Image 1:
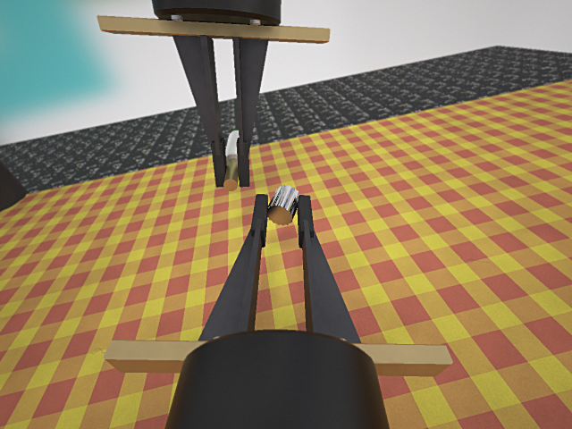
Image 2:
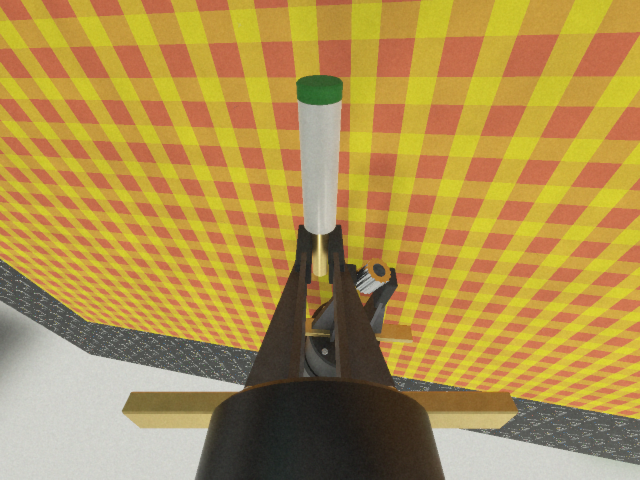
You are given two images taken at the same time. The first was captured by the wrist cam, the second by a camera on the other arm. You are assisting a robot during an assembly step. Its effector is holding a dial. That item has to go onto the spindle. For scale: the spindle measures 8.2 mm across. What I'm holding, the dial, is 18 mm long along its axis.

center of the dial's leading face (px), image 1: (288, 195)
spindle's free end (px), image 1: (230, 185)
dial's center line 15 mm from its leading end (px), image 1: (280, 212)
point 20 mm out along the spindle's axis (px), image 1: (228, 202)
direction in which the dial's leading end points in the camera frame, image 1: [0.29, -0.69, 0.66]
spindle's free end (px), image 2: (320, 270)
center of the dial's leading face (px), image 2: (379, 270)
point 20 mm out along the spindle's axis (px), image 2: (320, 292)
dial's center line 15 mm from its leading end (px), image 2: (365, 280)
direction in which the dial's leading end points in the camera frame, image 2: [0.39, -0.51, -0.77]
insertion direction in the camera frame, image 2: [0.00, -0.73, -0.68]
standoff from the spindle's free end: 5.4 mm
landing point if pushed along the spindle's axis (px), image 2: (380, 263)
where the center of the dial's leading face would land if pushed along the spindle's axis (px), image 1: (287, 191)
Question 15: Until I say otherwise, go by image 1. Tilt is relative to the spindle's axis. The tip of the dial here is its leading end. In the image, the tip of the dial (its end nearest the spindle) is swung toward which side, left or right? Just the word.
right
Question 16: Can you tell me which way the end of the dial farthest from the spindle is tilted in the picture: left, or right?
Left
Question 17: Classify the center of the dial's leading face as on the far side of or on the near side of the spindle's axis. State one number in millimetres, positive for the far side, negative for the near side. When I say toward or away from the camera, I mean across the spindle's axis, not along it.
6.2
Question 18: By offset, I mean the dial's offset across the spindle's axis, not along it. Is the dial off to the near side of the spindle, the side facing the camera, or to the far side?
far
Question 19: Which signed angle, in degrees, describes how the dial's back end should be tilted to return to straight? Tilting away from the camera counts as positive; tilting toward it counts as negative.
-13°
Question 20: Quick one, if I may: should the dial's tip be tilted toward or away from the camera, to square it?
Away
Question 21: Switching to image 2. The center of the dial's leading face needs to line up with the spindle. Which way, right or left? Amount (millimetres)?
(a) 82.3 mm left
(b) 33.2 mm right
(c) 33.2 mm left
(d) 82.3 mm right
c
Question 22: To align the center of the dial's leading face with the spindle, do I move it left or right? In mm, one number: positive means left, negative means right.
33.2
